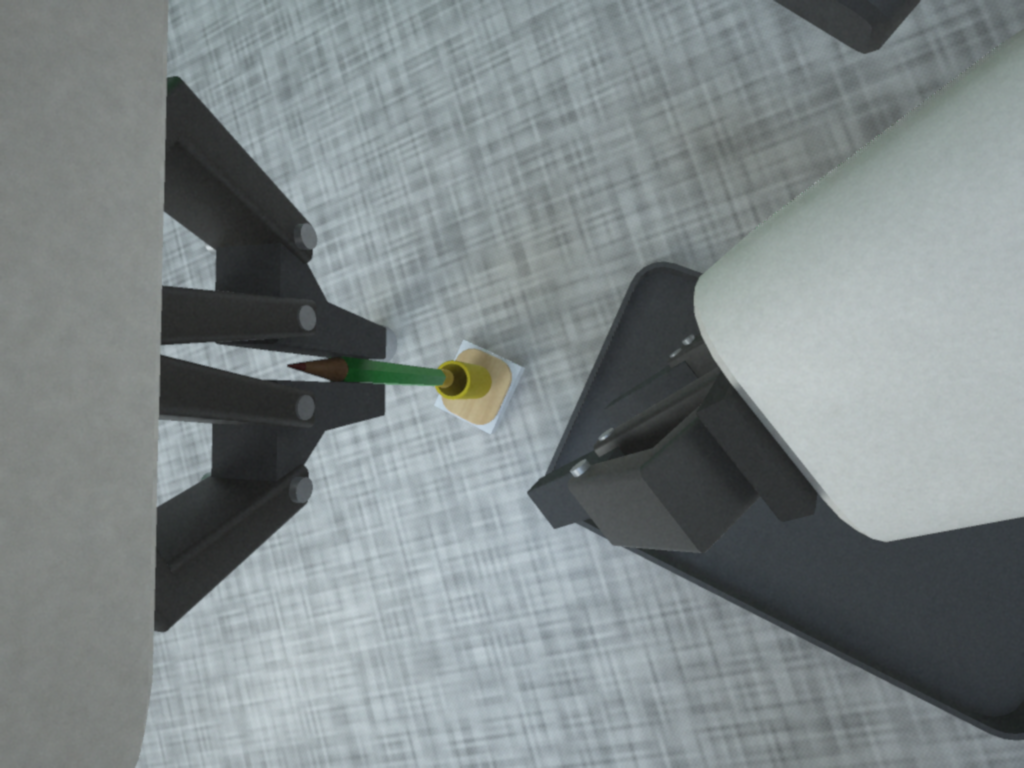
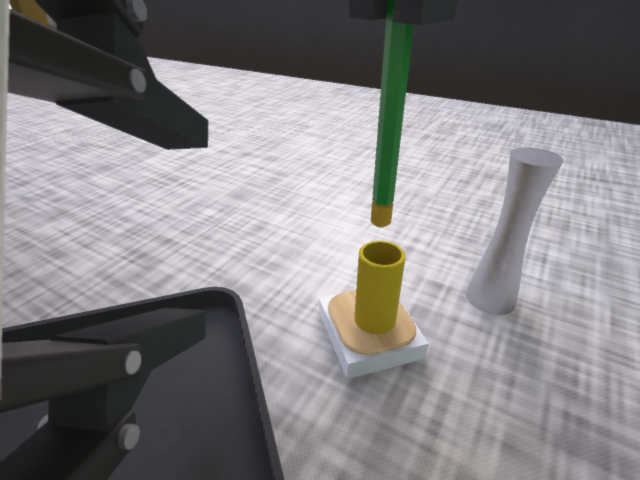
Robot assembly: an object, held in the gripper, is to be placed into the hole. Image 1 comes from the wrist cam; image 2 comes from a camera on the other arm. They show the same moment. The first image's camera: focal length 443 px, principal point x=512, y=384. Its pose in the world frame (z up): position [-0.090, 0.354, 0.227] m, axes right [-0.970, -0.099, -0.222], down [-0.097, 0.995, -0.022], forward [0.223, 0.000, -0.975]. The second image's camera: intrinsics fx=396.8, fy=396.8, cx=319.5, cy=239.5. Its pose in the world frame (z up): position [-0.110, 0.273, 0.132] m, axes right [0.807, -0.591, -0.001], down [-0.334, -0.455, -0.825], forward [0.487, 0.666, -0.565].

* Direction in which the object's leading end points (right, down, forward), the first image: [0.22, 0.02, 0.97]
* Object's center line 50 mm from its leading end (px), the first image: x=383, y=373
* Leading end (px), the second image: x=380, y=223
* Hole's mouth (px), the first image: x=451, y=379
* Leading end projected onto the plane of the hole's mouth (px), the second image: x=377, y=256
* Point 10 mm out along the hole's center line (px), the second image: x=384, y=230
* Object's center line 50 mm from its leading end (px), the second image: x=395, y=68
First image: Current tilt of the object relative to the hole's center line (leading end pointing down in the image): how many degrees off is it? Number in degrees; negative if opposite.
0
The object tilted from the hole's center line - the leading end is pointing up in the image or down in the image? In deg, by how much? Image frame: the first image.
0°
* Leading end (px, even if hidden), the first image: x=446, y=378
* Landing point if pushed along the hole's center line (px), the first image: x=457, y=379
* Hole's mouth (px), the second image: x=382, y=253
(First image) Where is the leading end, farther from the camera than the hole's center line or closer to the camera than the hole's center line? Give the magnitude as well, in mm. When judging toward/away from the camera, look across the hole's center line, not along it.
Closer, 2.8 mm
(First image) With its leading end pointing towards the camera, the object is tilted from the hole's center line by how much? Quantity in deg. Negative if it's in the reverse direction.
0
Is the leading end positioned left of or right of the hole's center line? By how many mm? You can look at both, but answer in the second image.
Left, 1.6 mm
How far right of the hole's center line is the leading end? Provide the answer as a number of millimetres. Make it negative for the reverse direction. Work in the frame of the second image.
-1.6
